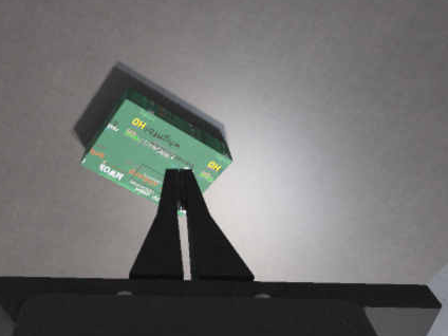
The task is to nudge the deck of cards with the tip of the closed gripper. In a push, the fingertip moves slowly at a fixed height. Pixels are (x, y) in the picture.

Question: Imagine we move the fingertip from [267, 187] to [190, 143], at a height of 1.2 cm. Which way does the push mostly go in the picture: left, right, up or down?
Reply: left

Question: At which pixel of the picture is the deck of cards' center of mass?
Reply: [156, 154]

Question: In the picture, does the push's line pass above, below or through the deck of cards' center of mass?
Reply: Above it

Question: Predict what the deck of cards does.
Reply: It slides, and turns counterclockwise by about 20° (seen from above).
